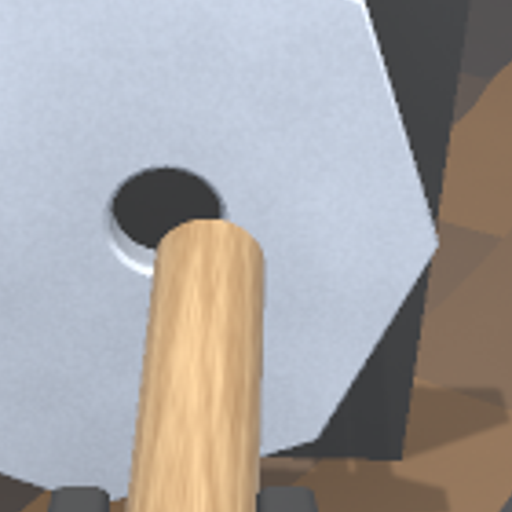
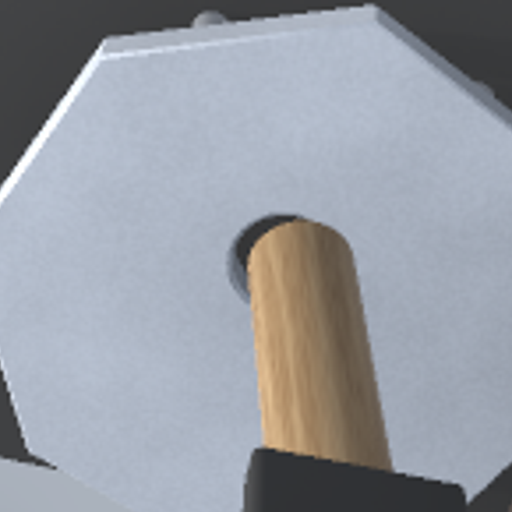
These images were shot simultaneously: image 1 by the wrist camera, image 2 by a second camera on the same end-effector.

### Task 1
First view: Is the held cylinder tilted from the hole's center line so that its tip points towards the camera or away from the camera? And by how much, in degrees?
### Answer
towards, 6 deg
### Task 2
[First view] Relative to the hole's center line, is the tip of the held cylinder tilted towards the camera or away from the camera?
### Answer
towards
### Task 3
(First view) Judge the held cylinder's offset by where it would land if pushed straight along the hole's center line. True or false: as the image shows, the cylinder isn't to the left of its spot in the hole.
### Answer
True
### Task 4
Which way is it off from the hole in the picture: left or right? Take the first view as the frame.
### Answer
Right
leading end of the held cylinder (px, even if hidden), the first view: x=210, y=258
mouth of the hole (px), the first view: x=166, y=223
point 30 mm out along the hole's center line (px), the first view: x=163, y=359
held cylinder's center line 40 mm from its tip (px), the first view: x=193, y=496
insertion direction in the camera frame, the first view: [0.00, -0.63, 0.78]
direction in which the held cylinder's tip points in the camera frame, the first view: [0.05, -0.71, 0.71]
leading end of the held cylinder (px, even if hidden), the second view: x=300, y=260
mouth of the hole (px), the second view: x=286, y=266
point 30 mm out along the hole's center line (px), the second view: x=279, y=401
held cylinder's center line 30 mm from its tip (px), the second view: x=322, y=418
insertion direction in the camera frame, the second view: [0.00, -0.63, 0.78]
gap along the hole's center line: 7 mm
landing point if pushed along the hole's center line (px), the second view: x=301, y=231
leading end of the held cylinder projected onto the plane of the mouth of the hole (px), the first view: x=209, y=229
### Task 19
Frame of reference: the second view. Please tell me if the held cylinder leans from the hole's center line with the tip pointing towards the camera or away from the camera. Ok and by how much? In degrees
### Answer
towards, 4 deg
